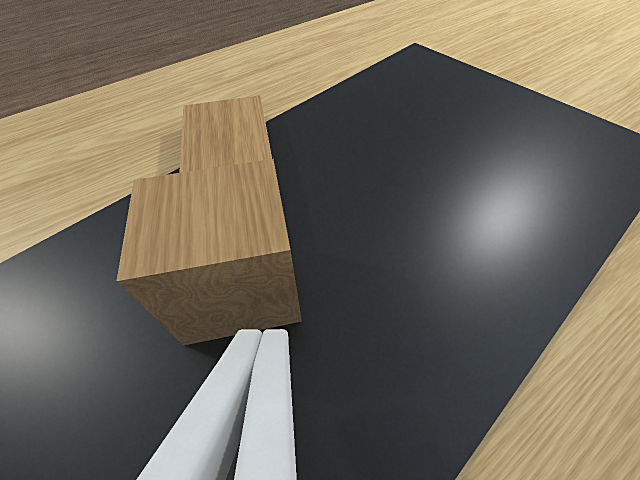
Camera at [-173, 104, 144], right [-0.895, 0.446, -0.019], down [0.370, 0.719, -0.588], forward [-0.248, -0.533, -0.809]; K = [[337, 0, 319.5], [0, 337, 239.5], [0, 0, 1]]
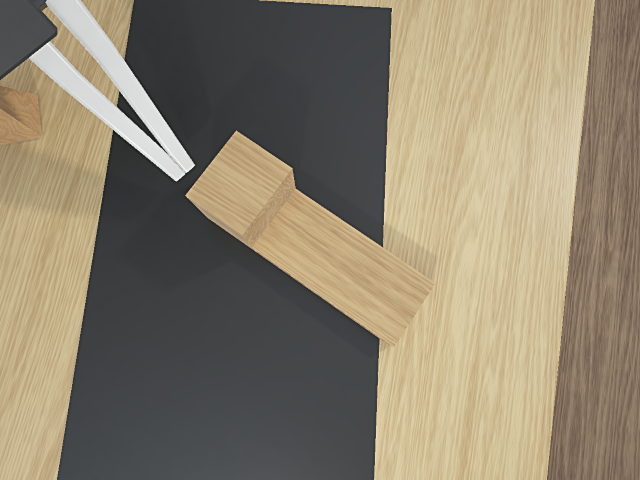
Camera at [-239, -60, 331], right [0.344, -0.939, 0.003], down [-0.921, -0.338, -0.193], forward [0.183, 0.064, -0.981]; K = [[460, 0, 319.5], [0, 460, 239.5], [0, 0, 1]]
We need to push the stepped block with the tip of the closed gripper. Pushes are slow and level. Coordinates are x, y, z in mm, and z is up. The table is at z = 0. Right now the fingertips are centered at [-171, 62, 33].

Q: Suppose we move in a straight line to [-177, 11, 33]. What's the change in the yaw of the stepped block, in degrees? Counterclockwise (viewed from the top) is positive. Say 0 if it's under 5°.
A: 0

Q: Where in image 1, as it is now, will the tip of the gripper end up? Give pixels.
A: [233, 234]

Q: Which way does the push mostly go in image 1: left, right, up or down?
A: up

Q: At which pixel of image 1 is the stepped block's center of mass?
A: [227, 210]
